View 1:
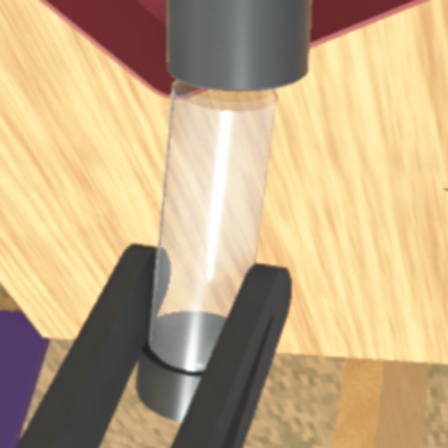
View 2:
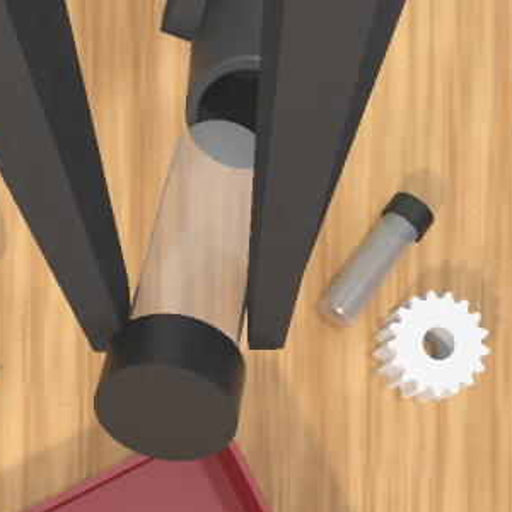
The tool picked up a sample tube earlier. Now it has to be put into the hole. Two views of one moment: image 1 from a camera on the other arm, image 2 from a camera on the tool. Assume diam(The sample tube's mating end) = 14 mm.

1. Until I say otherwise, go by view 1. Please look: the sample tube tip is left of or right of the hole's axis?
left

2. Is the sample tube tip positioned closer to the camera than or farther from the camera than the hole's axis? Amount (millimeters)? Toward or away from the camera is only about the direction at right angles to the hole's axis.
farther, 5.6 mm

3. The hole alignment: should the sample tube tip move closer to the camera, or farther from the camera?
closer

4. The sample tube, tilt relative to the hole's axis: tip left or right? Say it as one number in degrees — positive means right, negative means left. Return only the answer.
5.4

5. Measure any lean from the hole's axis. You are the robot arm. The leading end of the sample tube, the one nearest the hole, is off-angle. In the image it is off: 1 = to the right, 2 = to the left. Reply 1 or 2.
1

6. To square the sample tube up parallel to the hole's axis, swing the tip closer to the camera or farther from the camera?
farther

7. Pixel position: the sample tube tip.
(225, 84)

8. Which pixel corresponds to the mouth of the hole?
(238, 70)

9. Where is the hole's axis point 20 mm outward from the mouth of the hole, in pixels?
(236, 214)

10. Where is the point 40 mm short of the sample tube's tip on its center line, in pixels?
(197, 340)

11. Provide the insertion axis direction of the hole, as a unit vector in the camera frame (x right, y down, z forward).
[0.02, -0.94, -0.33]

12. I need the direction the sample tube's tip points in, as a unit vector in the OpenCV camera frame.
[0.12, -0.92, -0.37]

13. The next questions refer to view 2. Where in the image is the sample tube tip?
(222, 160)

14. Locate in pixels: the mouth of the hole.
(248, 116)

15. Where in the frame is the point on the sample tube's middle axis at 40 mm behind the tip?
(176, 363)

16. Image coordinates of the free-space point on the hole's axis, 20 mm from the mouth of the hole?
(245, 207)

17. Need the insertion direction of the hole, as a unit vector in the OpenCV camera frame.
[0.03, -0.81, 0.59]

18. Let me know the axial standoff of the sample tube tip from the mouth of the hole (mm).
3.7 mm

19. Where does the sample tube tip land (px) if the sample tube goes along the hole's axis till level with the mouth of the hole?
(222, 144)

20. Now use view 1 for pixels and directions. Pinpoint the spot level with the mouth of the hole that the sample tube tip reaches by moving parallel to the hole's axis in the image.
(226, 57)

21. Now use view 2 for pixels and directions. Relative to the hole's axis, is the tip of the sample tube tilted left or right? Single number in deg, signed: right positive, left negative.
5.9

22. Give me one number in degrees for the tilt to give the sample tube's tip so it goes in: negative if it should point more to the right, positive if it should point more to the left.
+5.9°
